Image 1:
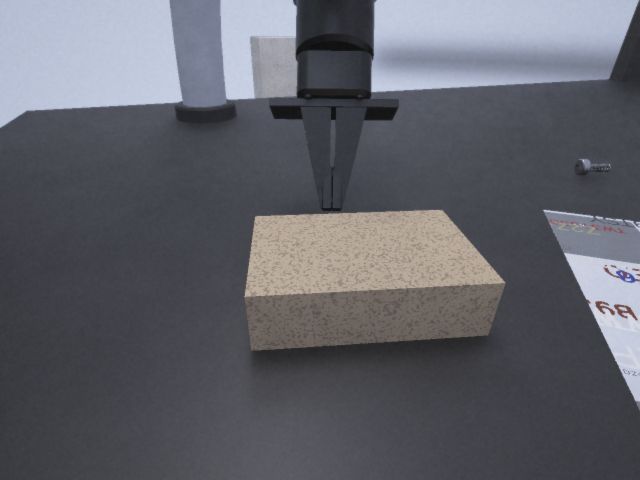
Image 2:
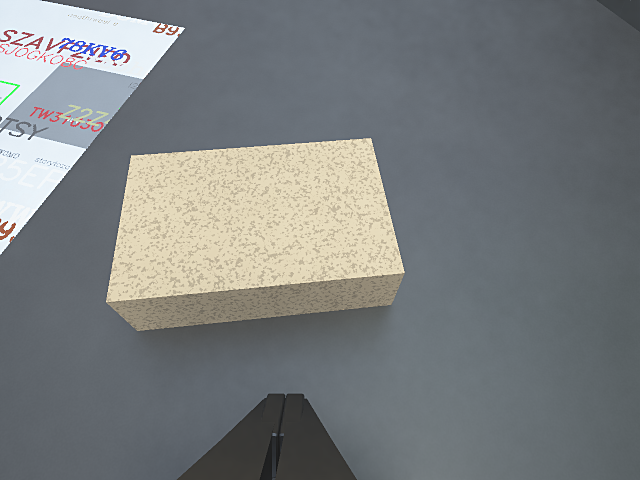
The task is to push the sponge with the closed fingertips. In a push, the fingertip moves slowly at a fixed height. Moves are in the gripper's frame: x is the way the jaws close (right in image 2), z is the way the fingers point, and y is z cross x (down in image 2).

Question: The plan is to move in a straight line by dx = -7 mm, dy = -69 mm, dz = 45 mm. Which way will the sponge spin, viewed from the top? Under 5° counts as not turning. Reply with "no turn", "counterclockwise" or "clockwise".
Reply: counterclockwise

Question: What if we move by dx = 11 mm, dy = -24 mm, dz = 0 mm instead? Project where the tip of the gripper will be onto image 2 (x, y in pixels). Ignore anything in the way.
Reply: (317, 343)

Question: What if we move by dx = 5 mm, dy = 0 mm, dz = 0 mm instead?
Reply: (298, 411)

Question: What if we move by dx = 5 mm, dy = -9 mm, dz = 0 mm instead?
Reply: (301, 386)

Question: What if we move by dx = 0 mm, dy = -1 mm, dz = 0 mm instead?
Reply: (285, 407)
